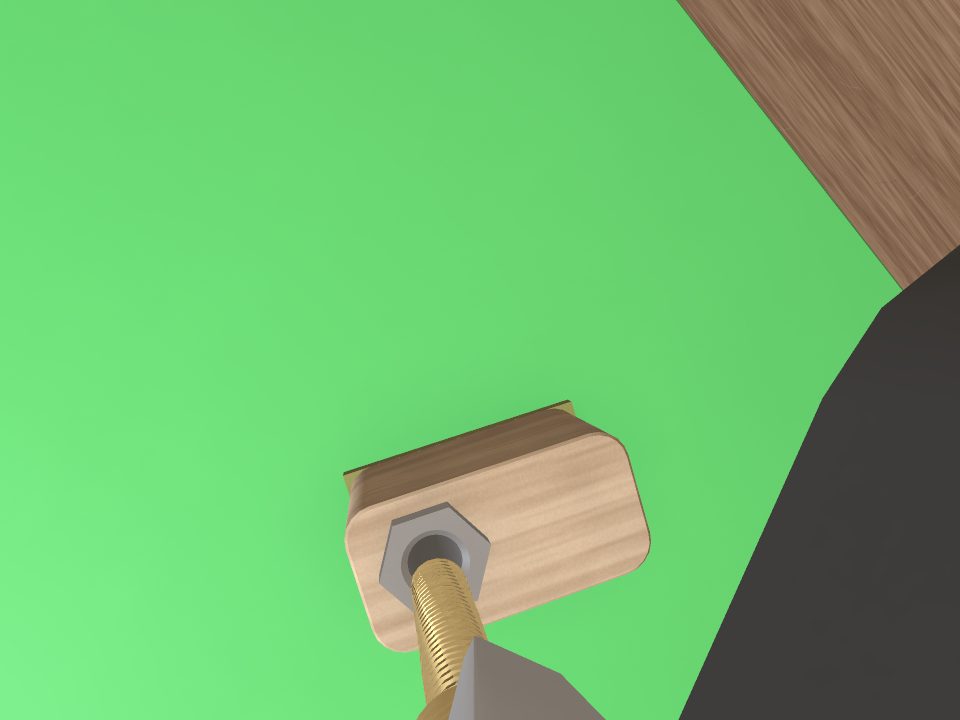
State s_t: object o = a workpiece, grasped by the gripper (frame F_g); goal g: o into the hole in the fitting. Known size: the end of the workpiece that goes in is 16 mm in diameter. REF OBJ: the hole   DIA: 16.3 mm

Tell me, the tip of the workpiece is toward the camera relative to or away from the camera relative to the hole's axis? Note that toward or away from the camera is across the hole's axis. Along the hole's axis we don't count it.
away
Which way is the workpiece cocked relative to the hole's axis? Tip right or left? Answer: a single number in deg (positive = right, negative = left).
0
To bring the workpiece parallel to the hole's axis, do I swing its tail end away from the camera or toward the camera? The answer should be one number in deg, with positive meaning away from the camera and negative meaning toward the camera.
0
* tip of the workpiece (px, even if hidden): x=438, y=584
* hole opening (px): x=435, y=563
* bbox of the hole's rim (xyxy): [408, 536, 463, 590]
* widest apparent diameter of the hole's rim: 56 px
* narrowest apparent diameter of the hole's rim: 53 px
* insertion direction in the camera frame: [-0.15, -0.07, 0.99]
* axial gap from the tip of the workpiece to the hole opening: 9.5 mm
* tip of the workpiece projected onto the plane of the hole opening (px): x=435, y=572
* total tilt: 0°
